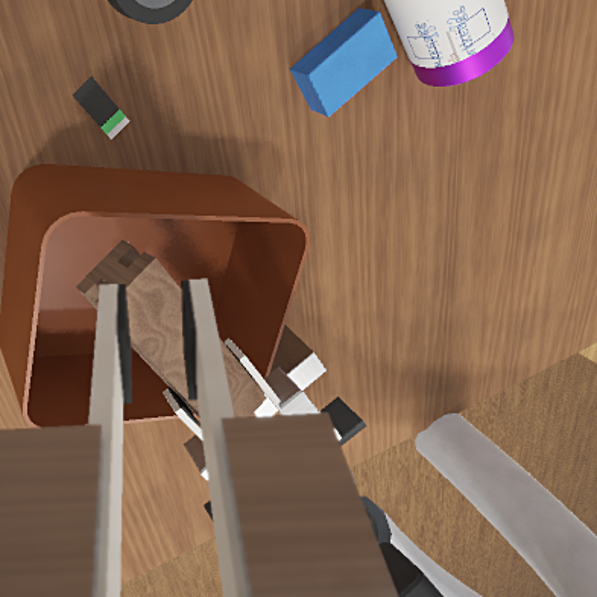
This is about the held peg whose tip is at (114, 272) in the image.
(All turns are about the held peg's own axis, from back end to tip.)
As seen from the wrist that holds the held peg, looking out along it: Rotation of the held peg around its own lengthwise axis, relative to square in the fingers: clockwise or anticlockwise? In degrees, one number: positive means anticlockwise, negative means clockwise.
-11
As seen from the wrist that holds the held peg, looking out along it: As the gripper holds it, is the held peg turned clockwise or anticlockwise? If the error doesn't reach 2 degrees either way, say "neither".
clockwise
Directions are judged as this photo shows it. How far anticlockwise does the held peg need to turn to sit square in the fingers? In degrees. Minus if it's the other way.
-11
